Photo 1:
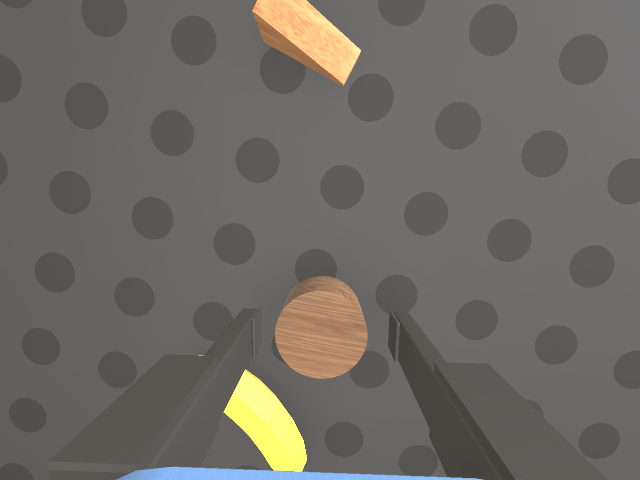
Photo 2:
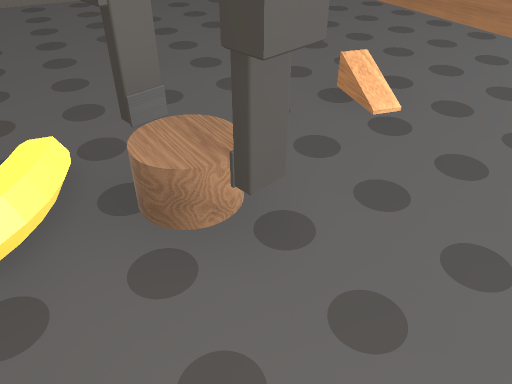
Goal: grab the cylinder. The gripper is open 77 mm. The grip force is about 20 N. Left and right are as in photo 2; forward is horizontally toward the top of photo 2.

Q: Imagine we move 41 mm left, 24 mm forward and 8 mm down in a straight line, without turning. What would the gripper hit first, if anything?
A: The cylinder
